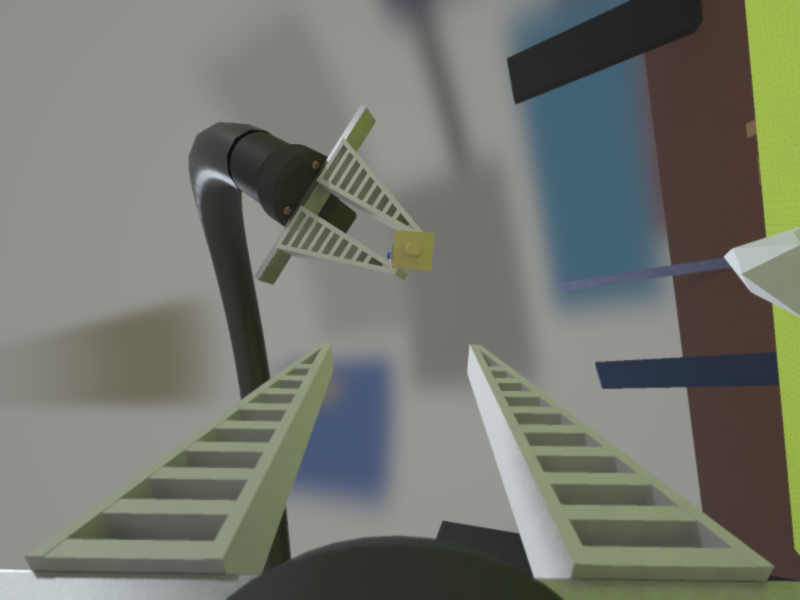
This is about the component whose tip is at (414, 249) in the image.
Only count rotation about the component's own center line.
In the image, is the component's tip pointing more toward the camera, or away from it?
toward
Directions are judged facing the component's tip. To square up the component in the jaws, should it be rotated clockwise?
yes
